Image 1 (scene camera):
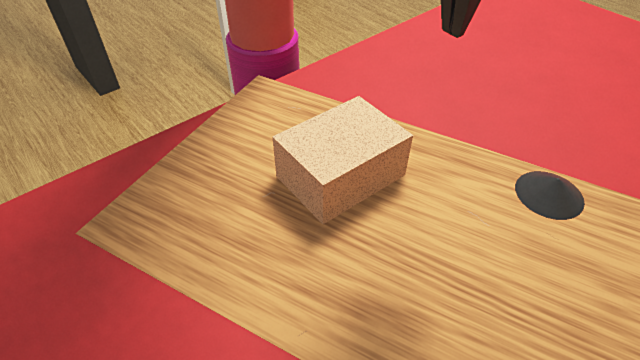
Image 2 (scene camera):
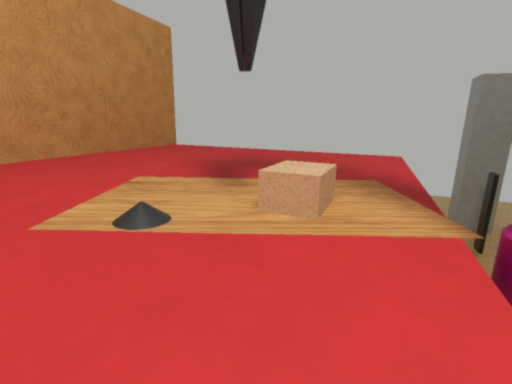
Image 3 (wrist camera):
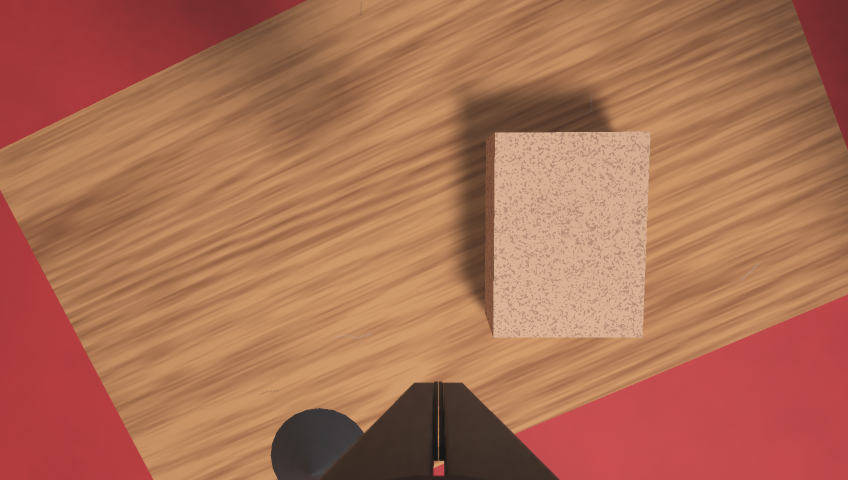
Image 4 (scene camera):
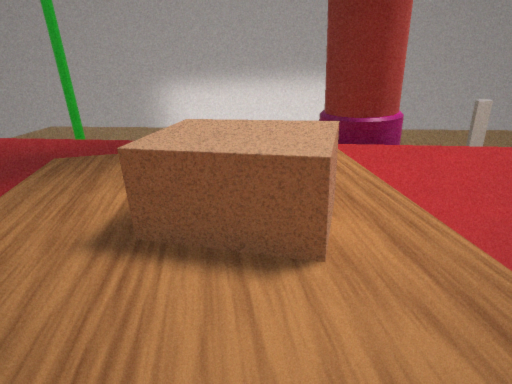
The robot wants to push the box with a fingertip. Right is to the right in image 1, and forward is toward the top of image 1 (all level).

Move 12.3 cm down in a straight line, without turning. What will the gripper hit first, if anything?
Nothing
